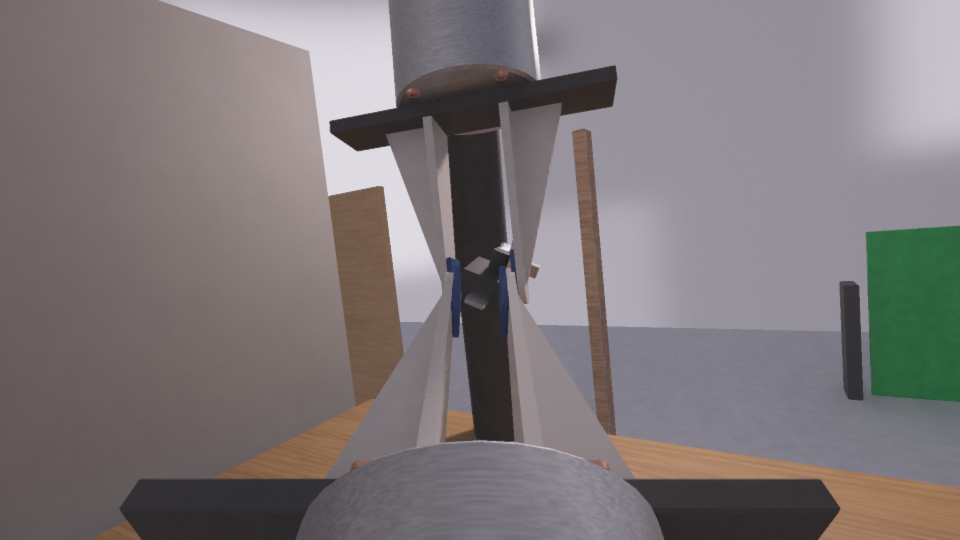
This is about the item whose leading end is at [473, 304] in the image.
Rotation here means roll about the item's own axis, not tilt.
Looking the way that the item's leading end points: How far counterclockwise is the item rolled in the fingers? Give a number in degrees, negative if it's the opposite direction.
26.6
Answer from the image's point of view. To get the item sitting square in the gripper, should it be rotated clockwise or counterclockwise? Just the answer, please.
counterclockwise
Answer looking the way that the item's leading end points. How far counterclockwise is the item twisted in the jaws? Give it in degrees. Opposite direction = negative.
26.6
